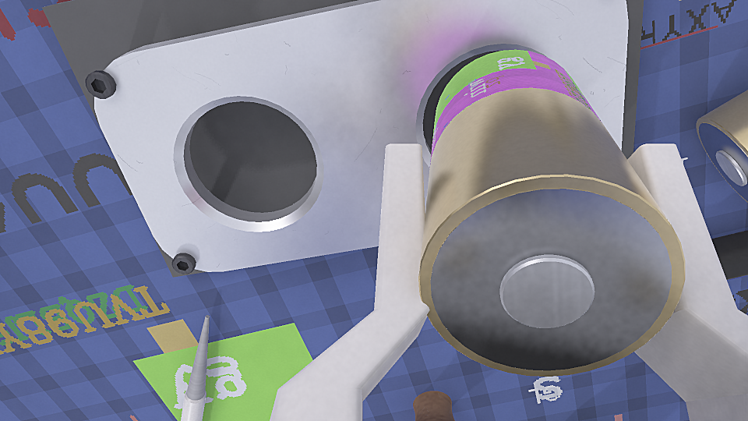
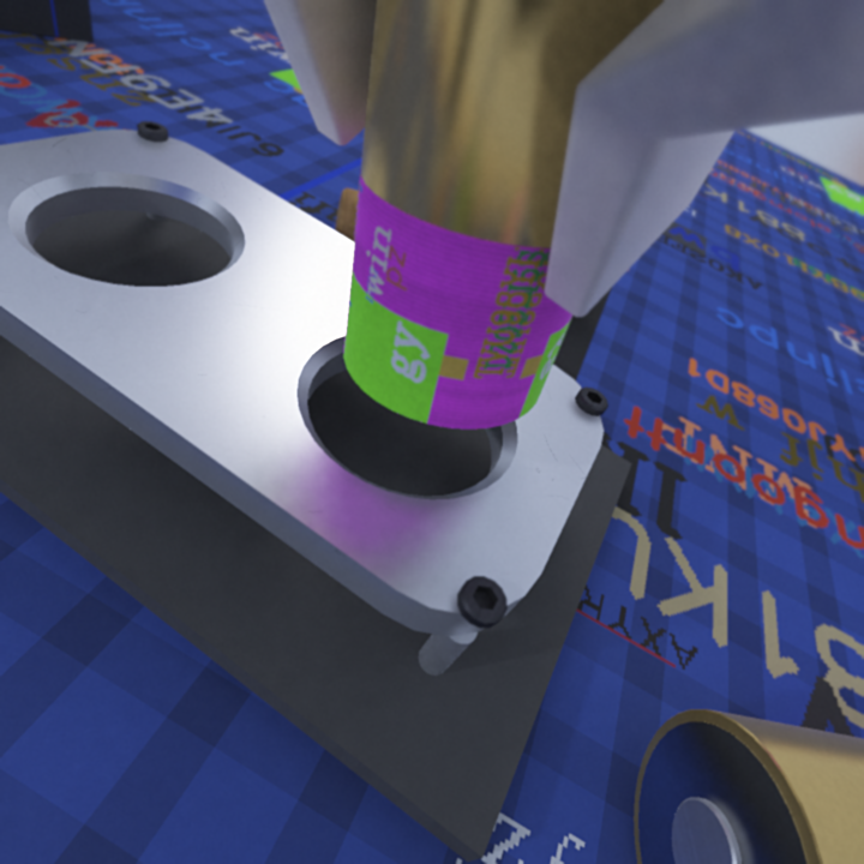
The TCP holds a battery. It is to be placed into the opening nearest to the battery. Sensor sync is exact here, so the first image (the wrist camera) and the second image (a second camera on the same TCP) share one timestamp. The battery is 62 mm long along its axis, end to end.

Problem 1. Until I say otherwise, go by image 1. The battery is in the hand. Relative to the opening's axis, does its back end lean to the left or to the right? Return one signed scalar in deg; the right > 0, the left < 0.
-9
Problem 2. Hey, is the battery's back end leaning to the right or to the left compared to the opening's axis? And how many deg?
left, 9°
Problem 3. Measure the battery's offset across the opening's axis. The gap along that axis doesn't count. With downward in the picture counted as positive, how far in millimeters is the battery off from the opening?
-3.7 mm
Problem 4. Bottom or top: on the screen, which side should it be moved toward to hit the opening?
bottom
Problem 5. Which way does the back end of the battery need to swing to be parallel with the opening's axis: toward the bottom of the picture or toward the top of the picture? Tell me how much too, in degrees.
up, 1°
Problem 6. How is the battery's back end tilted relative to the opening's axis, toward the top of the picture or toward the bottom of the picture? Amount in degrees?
down, 1°
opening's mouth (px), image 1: (493, 124)
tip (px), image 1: (506, 121)
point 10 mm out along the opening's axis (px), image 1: (503, 139)
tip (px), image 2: (444, 363)
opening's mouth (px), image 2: (412, 404)
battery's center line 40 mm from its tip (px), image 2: (512, 84)
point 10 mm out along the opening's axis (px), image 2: (430, 361)
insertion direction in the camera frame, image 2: [-0.30, 0.65, 0.70]
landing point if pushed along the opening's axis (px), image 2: (428, 398)
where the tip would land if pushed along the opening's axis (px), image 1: (498, 109)
